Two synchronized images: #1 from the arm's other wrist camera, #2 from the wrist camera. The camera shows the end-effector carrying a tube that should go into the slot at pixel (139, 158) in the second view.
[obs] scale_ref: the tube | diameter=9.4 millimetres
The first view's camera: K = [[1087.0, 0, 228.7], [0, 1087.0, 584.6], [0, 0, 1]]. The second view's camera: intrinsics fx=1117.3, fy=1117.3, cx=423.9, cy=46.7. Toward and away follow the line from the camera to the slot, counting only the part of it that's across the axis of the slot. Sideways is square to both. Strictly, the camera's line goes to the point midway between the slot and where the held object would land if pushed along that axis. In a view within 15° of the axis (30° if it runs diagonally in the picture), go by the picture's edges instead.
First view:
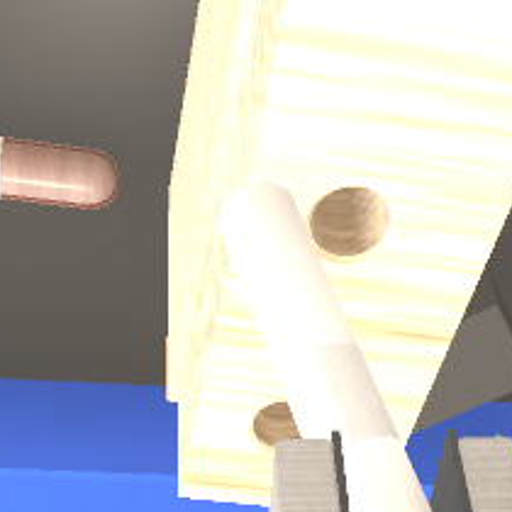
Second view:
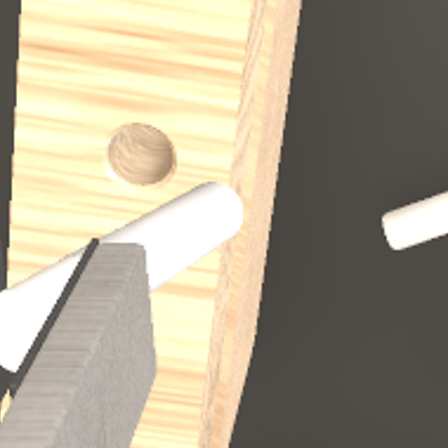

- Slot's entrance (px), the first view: [350, 225]
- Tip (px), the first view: [254, 208]
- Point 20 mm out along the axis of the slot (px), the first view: [367, 329]
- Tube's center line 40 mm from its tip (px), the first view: [370, 486]
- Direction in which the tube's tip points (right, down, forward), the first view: [-0.30, -0.87, 0.41]
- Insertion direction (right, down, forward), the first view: [-0.03, -0.80, 0.60]
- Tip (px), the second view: [217, 210]
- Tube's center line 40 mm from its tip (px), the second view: [65, 302]
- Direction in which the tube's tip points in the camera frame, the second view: [0.27, -0.13, 0.95]
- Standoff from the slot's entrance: 0.55 cm
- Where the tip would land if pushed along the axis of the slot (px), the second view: [223, 193]
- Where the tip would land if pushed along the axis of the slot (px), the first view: [252, 182]
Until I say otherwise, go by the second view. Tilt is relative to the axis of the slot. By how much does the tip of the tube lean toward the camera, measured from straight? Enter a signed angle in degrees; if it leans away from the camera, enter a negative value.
-3°
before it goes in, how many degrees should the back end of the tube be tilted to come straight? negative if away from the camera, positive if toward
-3°
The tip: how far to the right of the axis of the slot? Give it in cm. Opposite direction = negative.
1.41
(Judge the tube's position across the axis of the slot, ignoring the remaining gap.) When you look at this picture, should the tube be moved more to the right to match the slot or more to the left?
left
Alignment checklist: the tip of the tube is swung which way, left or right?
right
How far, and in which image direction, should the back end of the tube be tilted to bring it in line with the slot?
19° to the right
